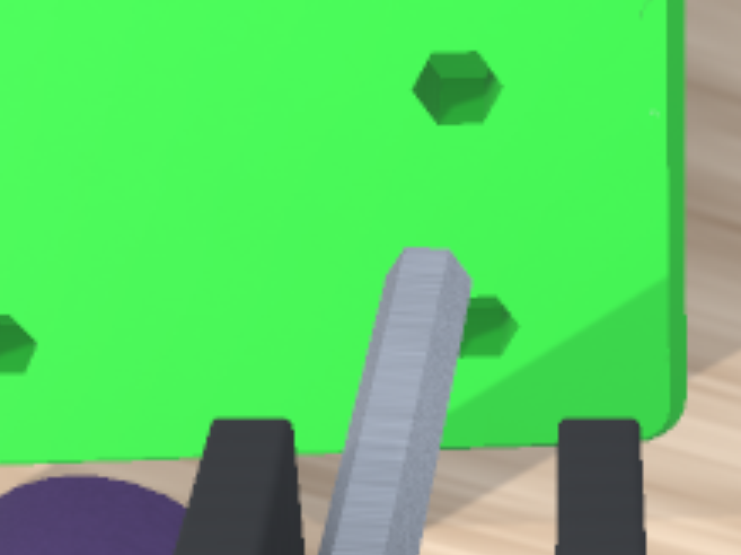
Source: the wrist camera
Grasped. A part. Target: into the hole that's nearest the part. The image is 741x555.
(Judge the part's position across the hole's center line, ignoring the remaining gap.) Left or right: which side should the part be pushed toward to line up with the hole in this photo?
right
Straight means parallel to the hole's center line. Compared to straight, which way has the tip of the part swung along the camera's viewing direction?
Toward the camera
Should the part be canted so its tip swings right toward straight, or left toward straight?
Left
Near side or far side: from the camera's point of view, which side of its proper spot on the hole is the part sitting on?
Far side
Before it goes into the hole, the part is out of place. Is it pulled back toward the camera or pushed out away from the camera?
Pushed out
